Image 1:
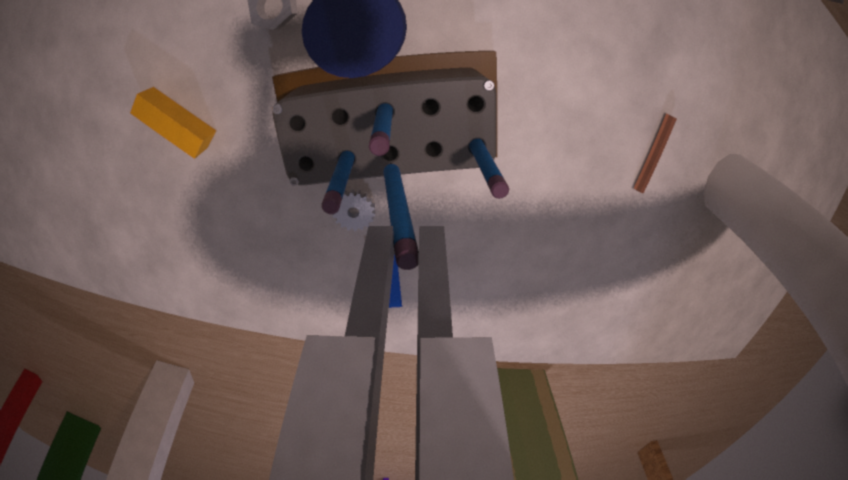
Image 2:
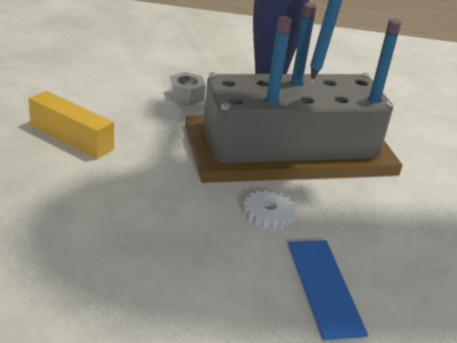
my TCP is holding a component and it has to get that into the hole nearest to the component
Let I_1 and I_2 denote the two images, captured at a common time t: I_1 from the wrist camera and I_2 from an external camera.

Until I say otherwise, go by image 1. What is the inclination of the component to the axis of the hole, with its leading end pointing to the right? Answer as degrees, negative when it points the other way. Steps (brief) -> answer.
Leading end at (390, 163)
50 mm back along its center line: (396, 199)
If it were straight, that would be at (387, 199)
The difference has a component of 9.0 px to the right
At about 1.95 px/mm, that's 9.0 / 1.95 = 4.6 mm
Its back end leans asin(4.6 / 50) = 5° that way, so its leading end points to the left
Final answer: -5
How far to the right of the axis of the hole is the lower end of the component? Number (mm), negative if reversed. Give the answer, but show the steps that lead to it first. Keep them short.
Leading end at (390, 163), hole at (389, 153)
Gap along the axis ≈ 15.8 mm
Pushed straight in, it lands at (390, 154)
Its miss has a component of 0.9 px to the right
Scale that way ≈ 1.5 px/mm
Offset = 0.9 / 1.5 = 0.6 mm
Final answer: 0.6
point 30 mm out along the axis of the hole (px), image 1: (388, 171)
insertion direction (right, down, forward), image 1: [-0.05, -0.56, 0.83]
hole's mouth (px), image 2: (307, 99)
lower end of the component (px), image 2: (311, 82)
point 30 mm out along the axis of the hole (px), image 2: (313, 65)
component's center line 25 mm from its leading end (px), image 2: (320, 53)
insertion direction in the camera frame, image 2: [-0.10, 0.82, 0.56]
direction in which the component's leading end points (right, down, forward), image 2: [-0.19, 0.82, 0.54]
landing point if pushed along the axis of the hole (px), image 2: (308, 99)
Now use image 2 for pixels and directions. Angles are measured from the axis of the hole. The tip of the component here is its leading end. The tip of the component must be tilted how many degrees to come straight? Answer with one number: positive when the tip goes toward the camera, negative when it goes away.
-2°
